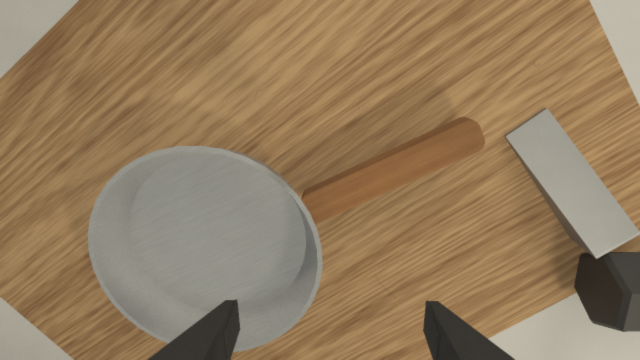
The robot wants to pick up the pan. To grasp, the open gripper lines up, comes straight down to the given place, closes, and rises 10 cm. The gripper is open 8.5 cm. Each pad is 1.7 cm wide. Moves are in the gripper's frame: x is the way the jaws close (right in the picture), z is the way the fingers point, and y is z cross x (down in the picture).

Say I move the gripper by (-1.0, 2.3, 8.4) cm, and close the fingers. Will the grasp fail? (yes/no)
yes

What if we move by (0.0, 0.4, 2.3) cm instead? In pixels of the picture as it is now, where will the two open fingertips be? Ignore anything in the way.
(249, 290) and (412, 291)

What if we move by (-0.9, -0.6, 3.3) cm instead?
(235, 265) and (393, 265)

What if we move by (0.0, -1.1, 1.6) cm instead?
(244, 274) and (418, 275)
